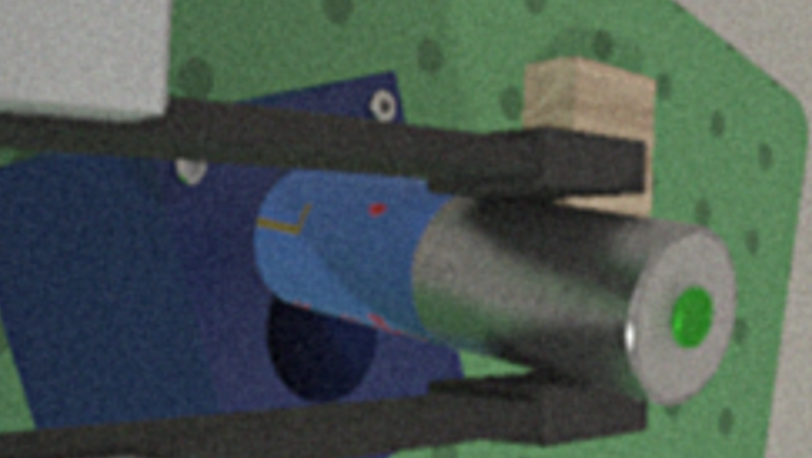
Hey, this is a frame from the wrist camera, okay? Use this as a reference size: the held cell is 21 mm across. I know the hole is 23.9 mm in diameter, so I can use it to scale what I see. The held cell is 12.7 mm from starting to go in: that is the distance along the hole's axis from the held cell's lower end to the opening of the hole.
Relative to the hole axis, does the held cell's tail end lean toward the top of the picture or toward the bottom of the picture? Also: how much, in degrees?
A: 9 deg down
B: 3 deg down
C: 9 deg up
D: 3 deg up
A
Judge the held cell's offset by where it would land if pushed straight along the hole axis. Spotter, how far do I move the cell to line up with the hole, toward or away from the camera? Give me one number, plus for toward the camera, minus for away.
-12.7 mm
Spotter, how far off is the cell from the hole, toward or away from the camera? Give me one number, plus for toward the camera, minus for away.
+12.7 mm
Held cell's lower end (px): (309, 234)
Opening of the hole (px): (324, 330)
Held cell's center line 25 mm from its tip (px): (419, 258)
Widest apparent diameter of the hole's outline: 146 px
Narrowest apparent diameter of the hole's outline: 112 px
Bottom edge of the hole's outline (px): (325, 403)
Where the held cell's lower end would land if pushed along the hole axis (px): (261, 237)
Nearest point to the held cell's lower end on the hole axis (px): (373, 332)
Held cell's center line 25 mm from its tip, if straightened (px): (421, 228)
